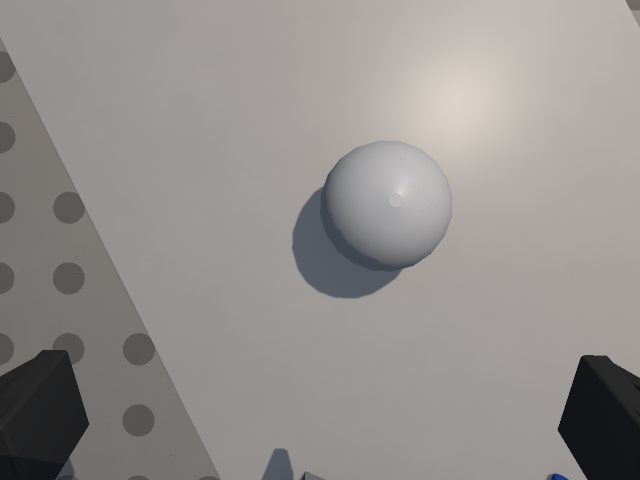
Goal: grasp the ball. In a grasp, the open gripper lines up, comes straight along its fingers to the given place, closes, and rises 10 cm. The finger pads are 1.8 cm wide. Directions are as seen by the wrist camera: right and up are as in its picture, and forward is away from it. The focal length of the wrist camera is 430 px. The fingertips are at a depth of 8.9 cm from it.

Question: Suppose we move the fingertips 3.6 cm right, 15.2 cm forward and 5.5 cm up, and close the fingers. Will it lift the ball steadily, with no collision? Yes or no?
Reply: Yes
